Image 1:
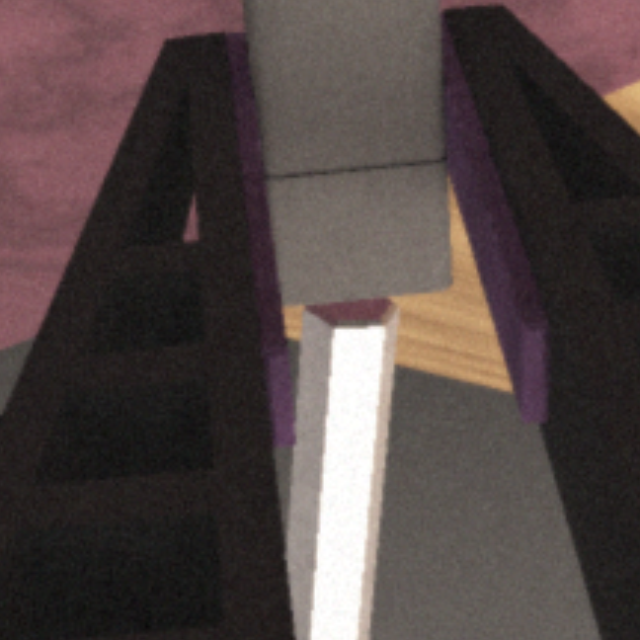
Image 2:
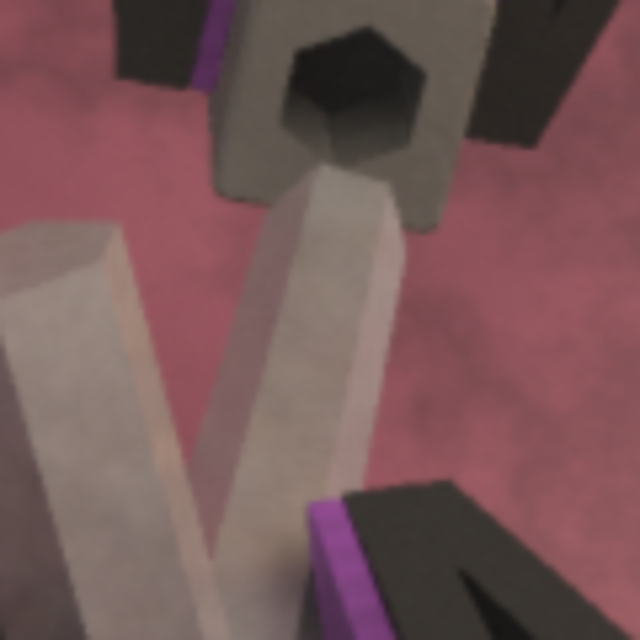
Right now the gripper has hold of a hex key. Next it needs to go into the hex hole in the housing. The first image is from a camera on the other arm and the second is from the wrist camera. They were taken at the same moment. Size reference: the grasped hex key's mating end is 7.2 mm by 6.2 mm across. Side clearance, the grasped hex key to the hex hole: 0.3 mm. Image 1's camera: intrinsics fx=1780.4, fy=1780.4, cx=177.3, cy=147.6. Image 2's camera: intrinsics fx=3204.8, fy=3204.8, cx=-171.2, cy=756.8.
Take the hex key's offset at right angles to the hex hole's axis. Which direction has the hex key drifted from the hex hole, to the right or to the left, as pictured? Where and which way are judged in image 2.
It has drifted to the left.
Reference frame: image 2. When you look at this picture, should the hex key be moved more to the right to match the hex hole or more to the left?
right
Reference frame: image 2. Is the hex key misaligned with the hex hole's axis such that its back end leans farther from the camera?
No
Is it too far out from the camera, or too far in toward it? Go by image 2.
Too far out from the camera, 4.3 mm.
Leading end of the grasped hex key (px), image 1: (351, 302)
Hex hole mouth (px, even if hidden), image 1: (354, 256)
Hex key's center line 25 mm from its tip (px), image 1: (329, 579)
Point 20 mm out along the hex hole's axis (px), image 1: (370, 495)
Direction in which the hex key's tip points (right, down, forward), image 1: [0.03, -0.91, -0.41]
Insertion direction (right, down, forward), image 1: [-0.10, -0.91, -0.41]
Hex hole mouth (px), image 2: (352, 99)
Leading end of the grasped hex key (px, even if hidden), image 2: (336, 228)
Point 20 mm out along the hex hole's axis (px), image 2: (375, 246)
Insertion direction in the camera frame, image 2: [0.09, -0.51, 0.86]
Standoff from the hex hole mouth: 6.2 mm
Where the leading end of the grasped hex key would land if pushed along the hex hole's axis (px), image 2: (330, 184)
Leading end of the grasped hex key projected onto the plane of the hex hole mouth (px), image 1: (346, 227)
